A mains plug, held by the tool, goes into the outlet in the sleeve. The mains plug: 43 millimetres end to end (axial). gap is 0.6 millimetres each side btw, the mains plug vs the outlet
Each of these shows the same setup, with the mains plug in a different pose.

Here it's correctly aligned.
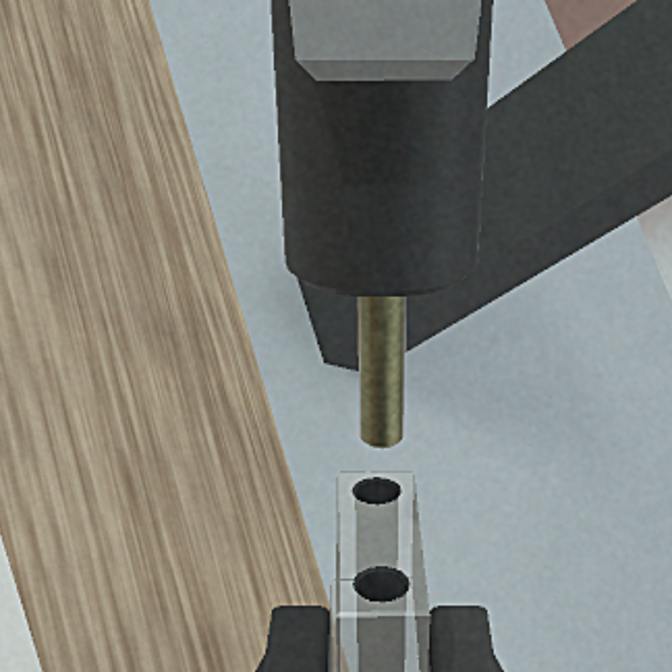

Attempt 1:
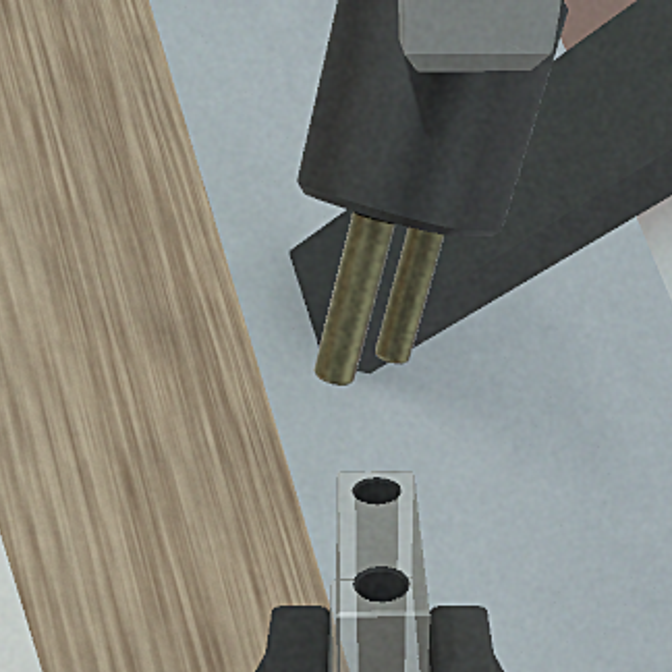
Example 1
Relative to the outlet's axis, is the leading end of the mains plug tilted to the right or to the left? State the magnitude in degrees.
Left, 15.1 degrees
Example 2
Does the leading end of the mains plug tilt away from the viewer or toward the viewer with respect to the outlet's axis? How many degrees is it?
Toward, 13.0 degrees
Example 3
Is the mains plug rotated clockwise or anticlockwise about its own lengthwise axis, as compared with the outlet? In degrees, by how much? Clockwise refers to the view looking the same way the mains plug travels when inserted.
Clockwise, 23.7 degrees
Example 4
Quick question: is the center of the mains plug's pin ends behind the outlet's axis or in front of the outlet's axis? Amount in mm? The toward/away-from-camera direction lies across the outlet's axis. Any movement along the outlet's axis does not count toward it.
Behind, 6.2 mm
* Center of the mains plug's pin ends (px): (364, 369)
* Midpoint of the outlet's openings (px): (378, 533)

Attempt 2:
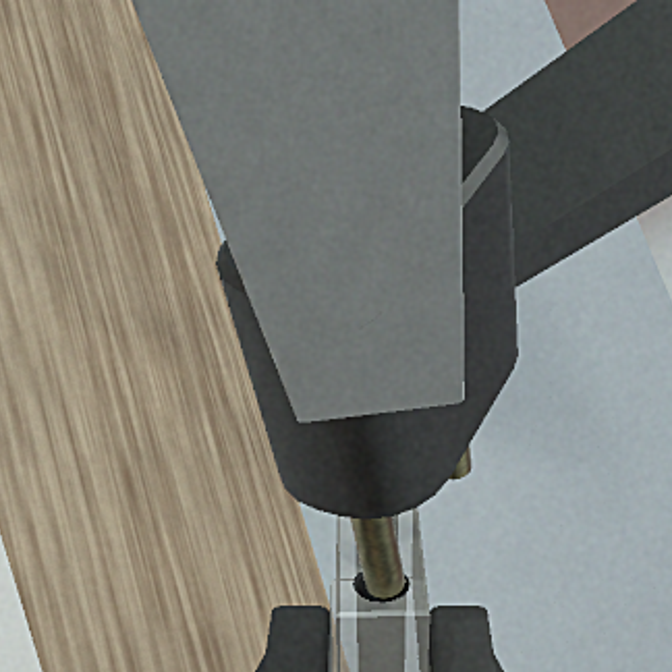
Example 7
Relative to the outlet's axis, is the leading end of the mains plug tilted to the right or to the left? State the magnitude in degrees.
Right, 7.6 degrees
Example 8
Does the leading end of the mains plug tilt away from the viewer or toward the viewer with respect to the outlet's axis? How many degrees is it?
Away, 12.4 degrees
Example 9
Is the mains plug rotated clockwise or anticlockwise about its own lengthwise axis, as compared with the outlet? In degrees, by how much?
Clockwise, 28.9 degrees
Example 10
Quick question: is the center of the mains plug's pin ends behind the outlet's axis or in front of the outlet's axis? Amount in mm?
In front, 2.5 mm
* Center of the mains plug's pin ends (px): (421, 524)
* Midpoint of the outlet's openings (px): (378, 533)

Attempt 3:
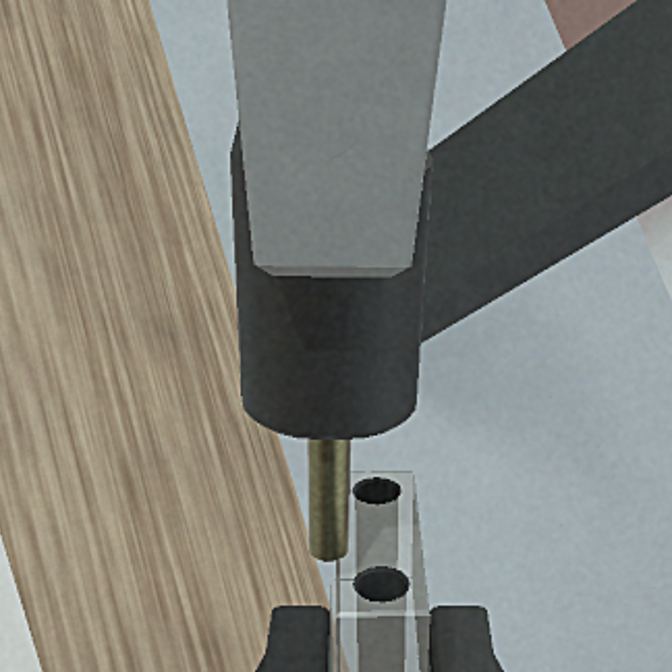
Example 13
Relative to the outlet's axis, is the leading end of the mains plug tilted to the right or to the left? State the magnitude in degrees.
Left, 2.1 degrees
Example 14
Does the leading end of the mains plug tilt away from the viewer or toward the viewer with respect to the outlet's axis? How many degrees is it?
Toward, 0.5 degrees
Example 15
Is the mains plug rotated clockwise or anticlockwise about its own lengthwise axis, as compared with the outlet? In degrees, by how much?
Anticlockwise, 2.2 degrees
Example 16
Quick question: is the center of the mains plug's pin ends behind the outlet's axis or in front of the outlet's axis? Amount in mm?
Behind, 0.7 mm
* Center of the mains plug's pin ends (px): (326, 505)
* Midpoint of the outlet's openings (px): (378, 533)

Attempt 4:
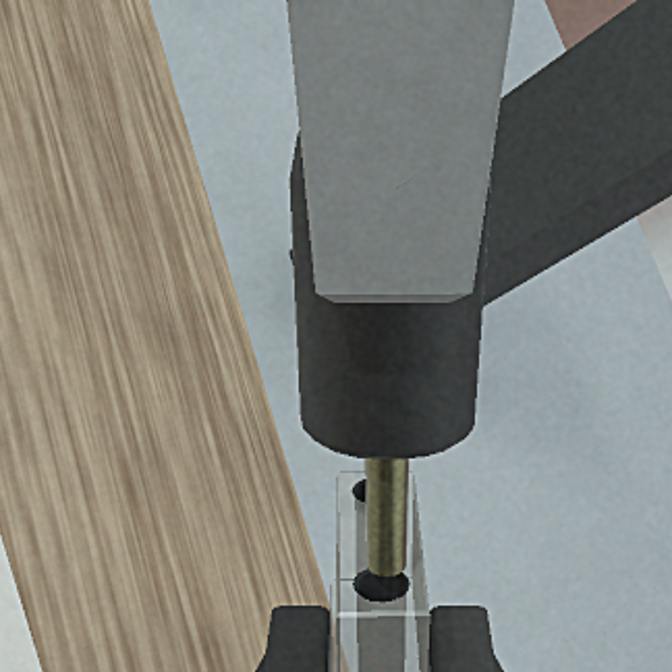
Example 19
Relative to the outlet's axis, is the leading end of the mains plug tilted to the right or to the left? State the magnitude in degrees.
Left, 0.3 degrees
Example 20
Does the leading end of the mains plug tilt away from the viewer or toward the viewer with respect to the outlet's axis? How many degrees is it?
Away, 0.2 degrees
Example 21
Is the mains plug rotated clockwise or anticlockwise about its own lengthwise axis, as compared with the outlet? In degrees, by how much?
0.0 degrees
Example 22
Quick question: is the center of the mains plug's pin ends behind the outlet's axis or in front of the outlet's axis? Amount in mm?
0.0 mm
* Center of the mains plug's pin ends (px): (383, 518)
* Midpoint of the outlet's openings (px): (378, 533)

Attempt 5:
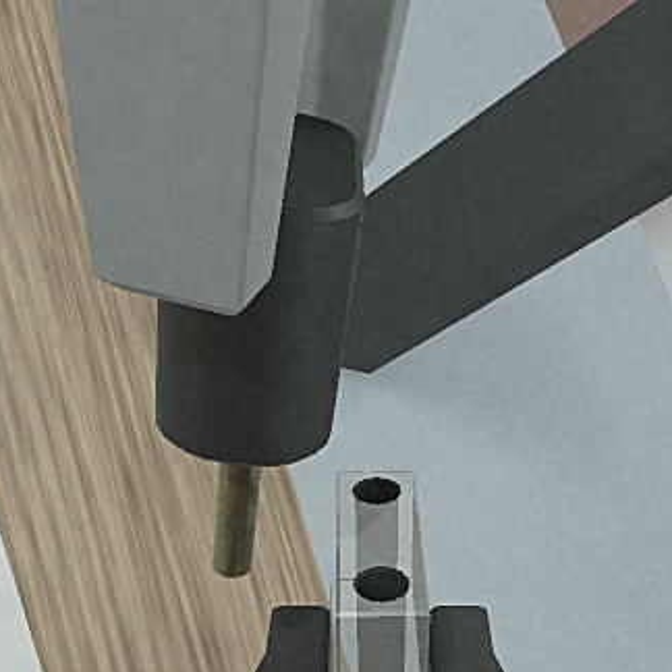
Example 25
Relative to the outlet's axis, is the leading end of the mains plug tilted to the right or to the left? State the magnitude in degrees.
Left, 8.6 degrees
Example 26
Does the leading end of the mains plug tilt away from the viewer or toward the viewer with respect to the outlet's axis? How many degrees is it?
Away, 2.2 degrees
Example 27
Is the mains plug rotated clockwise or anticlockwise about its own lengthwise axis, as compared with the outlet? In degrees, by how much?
Anticlockwise, 0.4 degrees
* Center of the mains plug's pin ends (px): (239, 517)
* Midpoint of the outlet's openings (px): (378, 533)

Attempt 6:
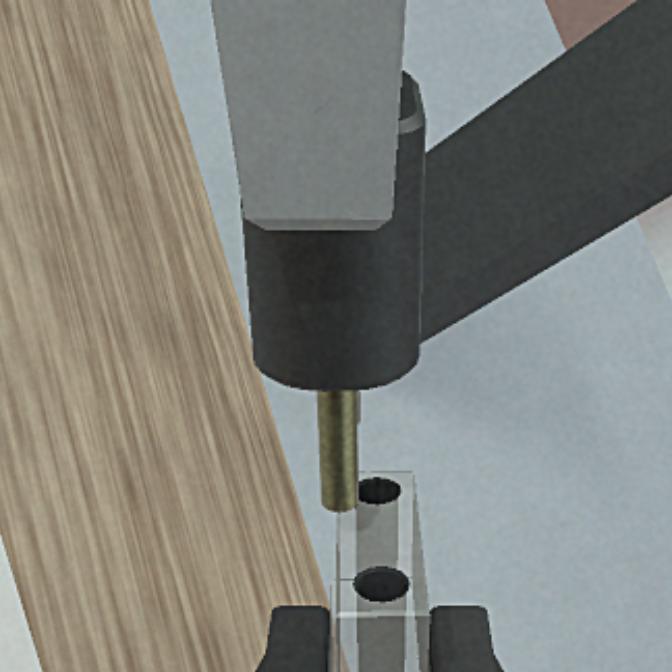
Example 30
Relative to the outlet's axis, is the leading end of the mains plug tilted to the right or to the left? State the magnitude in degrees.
0.0 degrees
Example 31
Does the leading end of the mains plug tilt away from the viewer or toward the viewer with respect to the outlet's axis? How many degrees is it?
0.0 degrees
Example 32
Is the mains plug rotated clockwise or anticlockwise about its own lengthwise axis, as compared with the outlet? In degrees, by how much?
Clockwise, 1.3 degrees
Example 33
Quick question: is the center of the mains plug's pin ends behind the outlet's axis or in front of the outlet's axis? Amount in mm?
Behind, 7.7 mm
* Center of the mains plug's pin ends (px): (342, 461)
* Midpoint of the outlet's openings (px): (378, 533)

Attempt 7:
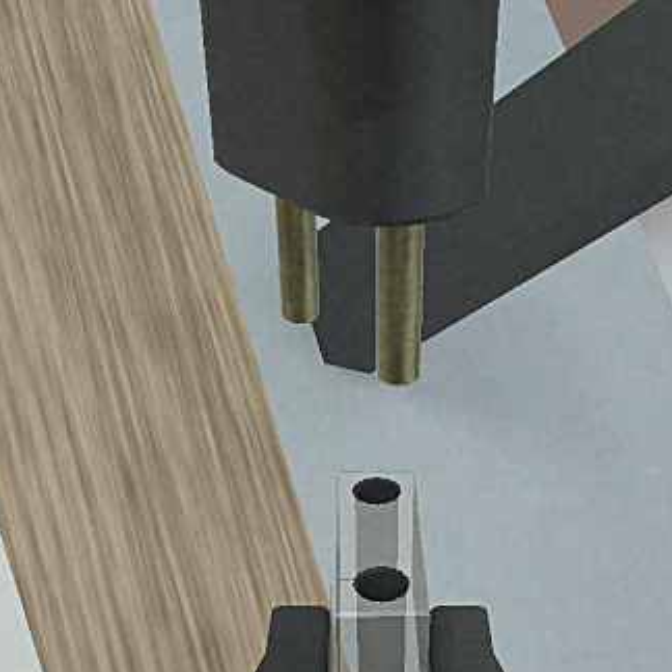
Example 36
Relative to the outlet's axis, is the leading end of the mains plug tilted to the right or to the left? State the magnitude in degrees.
0.0 degrees
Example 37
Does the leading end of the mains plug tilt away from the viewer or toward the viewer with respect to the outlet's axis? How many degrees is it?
Toward, 0.2 degrees
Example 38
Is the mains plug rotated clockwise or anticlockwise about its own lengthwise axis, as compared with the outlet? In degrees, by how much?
Anticlockwise, 33.3 degrees
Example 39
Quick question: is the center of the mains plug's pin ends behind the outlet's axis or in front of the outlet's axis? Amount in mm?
Behind, 1.7 mm
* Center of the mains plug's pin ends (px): (346, 346)
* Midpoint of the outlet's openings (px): (378, 533)
